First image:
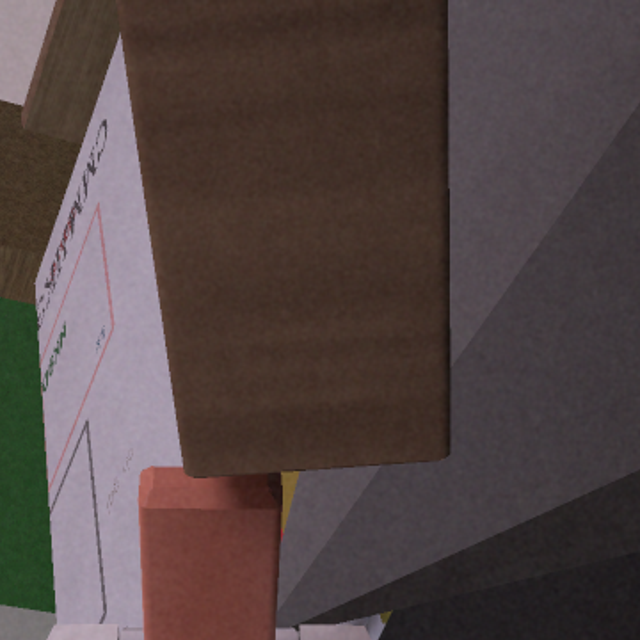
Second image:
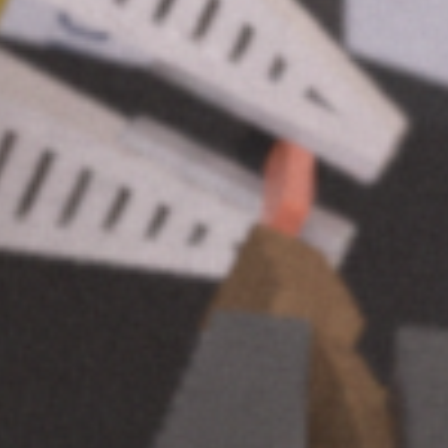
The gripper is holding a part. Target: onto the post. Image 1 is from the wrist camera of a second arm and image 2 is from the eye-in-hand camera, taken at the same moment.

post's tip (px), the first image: (210, 477)
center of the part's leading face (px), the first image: (314, 424)
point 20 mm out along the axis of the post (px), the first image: (213, 41)
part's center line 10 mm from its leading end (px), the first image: (297, 207)
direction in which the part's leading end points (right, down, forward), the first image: [0.12, 0.79, 0.60]
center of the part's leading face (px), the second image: (262, 289)
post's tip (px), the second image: (282, 235)
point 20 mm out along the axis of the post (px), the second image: (274, 309)
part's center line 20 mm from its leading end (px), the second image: (291, 356)
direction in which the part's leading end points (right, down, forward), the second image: [-0.23, -0.23, 0.94]
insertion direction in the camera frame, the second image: [-0.08, -0.28, 0.95]
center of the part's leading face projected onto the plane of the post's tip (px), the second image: (264, 279)
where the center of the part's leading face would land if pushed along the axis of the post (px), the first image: (310, 473)
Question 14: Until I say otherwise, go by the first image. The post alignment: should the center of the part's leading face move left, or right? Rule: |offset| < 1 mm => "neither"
left
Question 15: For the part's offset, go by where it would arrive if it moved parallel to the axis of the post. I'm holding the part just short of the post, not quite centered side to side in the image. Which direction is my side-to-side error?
Rightward.
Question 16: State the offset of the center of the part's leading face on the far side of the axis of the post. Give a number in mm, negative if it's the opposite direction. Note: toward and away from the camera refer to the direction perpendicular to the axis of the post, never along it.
0
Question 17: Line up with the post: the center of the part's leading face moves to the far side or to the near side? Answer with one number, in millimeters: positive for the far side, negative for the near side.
0
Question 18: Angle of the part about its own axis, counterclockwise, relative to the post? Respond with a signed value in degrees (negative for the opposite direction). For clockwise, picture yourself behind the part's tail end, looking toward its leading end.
0
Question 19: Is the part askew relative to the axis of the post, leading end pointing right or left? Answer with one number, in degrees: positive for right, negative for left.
7
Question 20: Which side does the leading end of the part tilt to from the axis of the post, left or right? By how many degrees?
7° right
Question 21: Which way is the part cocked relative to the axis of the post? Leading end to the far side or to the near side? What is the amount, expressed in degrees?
6° to the near side
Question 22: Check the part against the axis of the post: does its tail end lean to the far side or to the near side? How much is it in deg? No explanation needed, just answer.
6° to the far side
